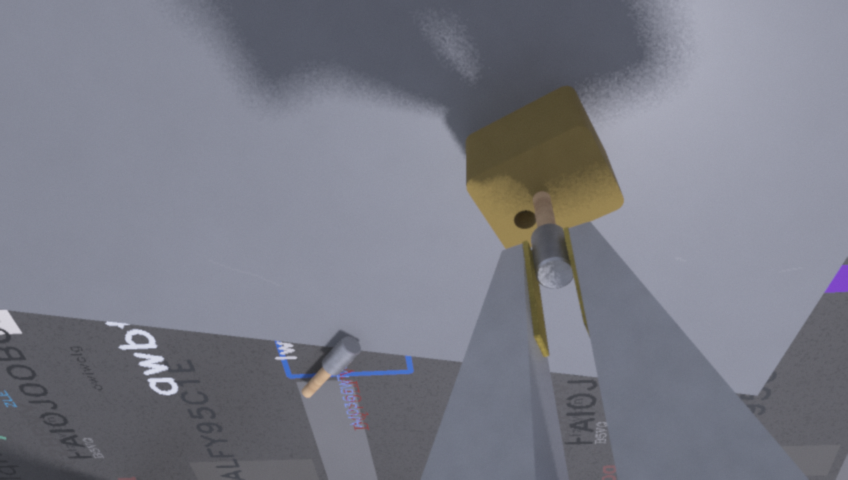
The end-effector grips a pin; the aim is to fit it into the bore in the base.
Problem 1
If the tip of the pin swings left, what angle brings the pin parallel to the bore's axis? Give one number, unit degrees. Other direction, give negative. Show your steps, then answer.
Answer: Tip at (541, 198)
30 mm back along its center line: (552, 260)
If it were straight, that would be at (554, 266)
The difference has a component of 1.0 px left
At about 4.3 px/mm, that's 1.0 / 4.3 = 0.2 mm
Its tail end leans asin(0.2 / 30) = 0° that way
Answer: 0
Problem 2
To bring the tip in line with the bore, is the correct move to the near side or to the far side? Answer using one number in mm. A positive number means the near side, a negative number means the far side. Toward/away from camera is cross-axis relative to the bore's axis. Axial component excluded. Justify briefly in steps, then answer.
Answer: Tip at (541, 198), bore at (525, 219)
Gap along the axis ≈ 2.2 mm
Pushed straight in, it lands at (540, 194)
Its miss has a component of 22.3 px to the near side
Scale that way ≈ 2.94 px/mm
Offset = 22.3 / 2.94 = 7.6 mm
Answer: -7.6
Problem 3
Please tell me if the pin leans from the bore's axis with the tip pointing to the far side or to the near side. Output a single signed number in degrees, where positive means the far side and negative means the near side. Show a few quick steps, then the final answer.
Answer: If it were straight, the pin would be seen about 33° from end-on
It's seen about 29° from end-on
Its tail end leans 33 - 29 = 4° to the near side, so its tip points to the far side
Answer: 4
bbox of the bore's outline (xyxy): [513, 210, 536, 229]
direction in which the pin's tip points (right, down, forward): [0.06, -0.54, 0.84]
